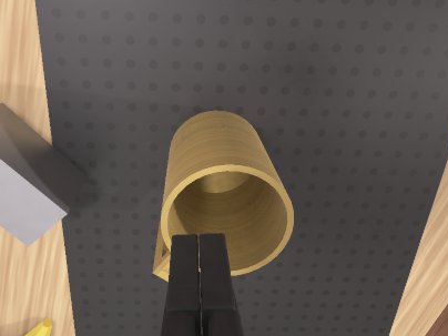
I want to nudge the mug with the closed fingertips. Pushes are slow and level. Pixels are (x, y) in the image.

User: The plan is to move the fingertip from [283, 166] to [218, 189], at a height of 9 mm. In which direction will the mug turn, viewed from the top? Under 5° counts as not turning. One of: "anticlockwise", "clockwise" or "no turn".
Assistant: clockwise
